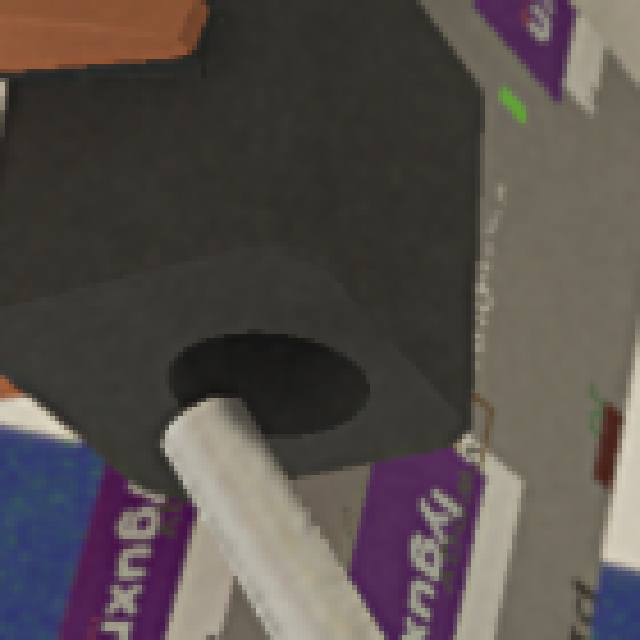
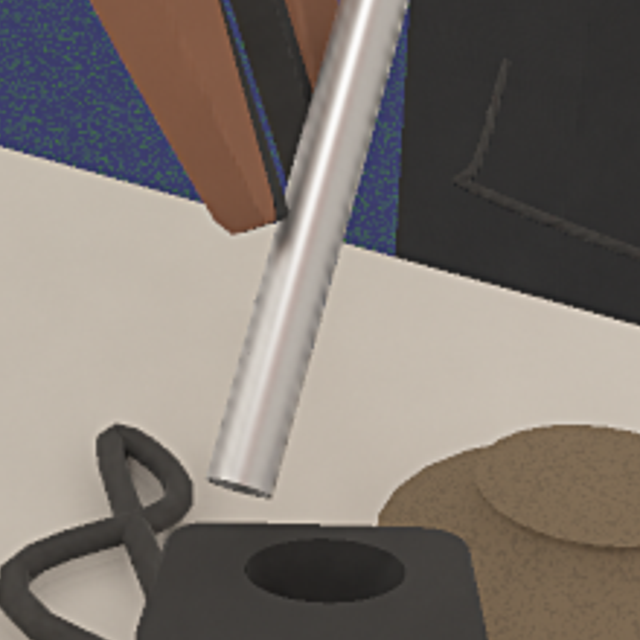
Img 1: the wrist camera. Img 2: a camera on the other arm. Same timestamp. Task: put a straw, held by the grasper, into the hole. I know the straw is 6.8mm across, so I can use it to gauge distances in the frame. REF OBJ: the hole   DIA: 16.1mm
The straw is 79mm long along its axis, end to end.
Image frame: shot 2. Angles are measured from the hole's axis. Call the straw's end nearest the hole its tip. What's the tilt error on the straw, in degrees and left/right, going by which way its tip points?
14° left

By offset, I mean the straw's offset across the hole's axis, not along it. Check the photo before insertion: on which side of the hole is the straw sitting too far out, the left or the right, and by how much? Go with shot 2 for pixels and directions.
The left, 8.6 mm

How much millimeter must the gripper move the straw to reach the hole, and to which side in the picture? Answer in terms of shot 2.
8.6 mm to the right

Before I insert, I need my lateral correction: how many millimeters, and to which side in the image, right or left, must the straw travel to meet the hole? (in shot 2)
8.6 mm, right

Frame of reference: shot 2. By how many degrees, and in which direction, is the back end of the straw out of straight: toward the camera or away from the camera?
28°, away from the camera
